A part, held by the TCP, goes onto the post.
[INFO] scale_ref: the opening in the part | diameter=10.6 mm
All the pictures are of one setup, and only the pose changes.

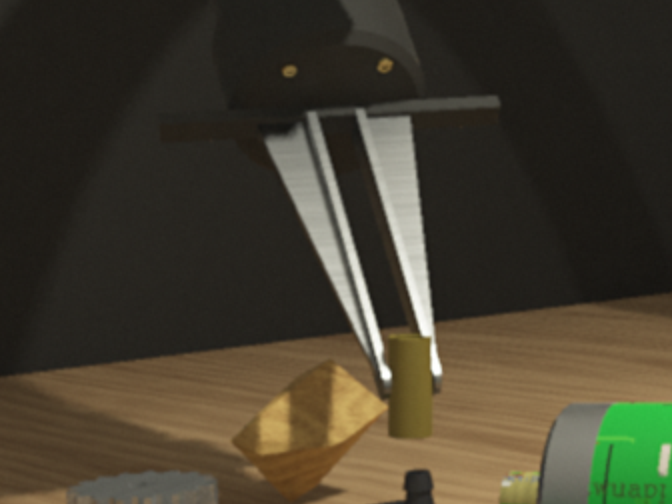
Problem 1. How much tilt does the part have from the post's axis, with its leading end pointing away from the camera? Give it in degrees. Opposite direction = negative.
-1
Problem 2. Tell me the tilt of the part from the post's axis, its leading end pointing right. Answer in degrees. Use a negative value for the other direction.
-3
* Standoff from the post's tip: 10.4 mm

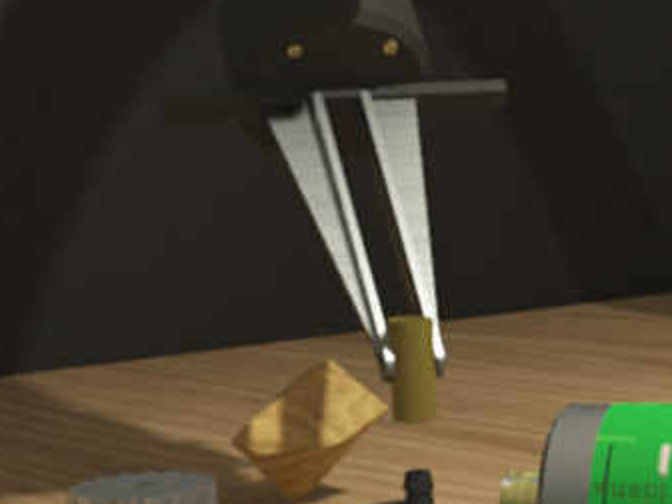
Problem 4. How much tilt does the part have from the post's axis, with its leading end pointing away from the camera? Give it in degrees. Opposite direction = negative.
0
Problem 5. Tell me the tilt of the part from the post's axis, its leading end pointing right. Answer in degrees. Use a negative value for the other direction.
0
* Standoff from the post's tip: 16.6 mm

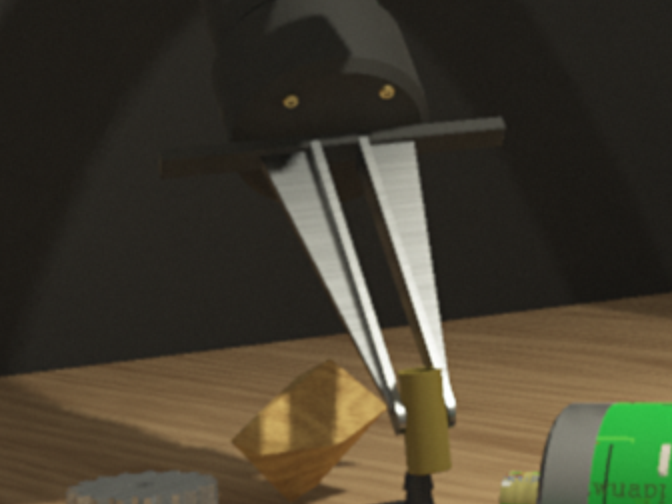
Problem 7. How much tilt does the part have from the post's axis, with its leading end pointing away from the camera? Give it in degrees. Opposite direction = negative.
1
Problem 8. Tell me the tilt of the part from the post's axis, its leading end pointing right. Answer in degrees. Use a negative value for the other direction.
3
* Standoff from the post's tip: 0.5 mm

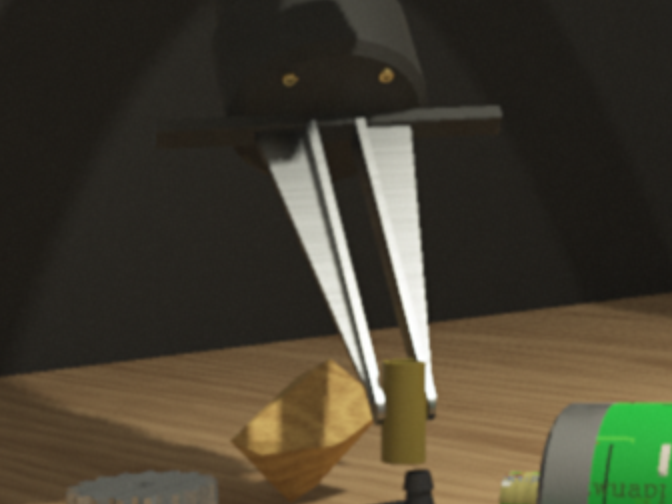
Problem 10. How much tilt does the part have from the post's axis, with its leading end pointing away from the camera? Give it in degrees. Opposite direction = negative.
-1
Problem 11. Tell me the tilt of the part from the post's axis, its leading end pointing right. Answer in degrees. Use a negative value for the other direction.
-3
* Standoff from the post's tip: 3.1 mm

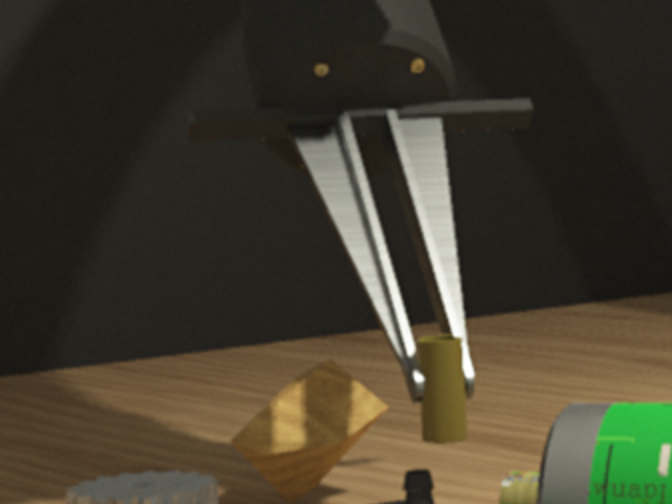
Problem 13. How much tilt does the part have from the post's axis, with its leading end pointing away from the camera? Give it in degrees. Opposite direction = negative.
2
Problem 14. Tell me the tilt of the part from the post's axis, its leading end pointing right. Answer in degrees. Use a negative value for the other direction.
0
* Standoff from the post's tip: 10.4 mm

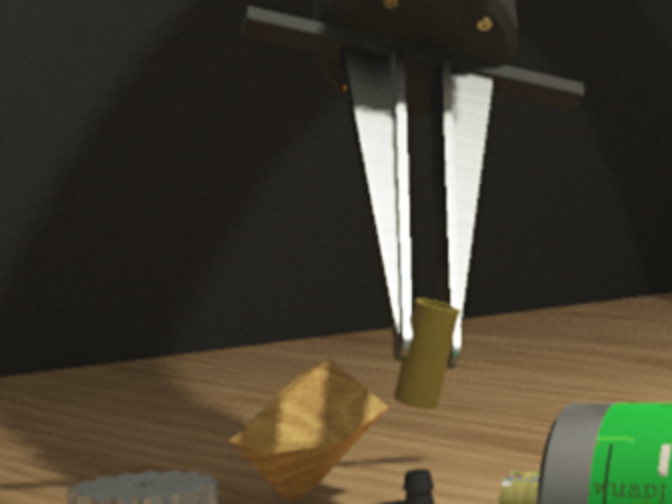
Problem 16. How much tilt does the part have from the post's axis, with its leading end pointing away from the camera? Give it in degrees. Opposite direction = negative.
4
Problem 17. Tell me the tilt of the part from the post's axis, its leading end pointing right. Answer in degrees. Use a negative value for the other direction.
-15
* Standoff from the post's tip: 22.0 mm

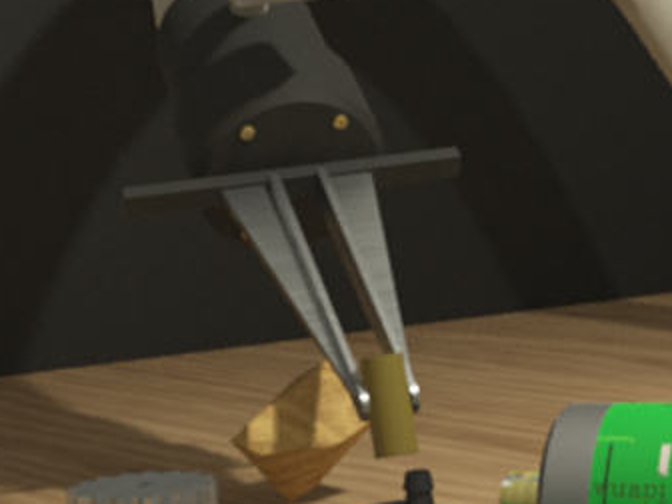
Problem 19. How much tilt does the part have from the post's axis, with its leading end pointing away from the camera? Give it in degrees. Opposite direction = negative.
-8
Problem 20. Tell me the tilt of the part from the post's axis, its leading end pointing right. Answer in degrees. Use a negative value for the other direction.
7
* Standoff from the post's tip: 5.1 mm

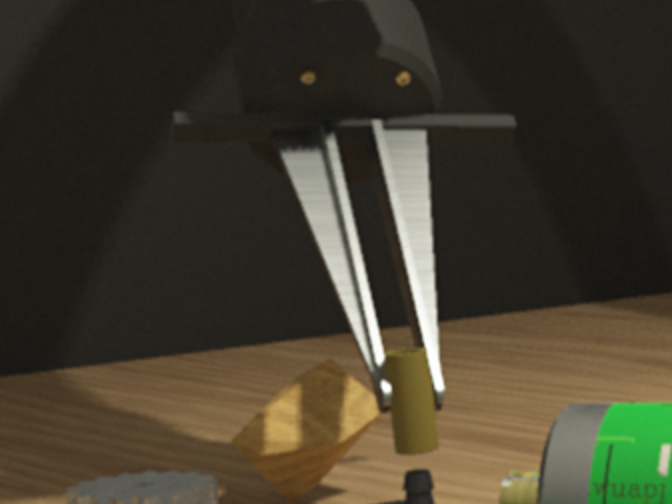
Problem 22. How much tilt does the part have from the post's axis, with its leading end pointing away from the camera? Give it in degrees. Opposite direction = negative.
0
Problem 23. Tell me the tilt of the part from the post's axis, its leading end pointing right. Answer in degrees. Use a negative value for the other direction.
4
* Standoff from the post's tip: 5.9 mm
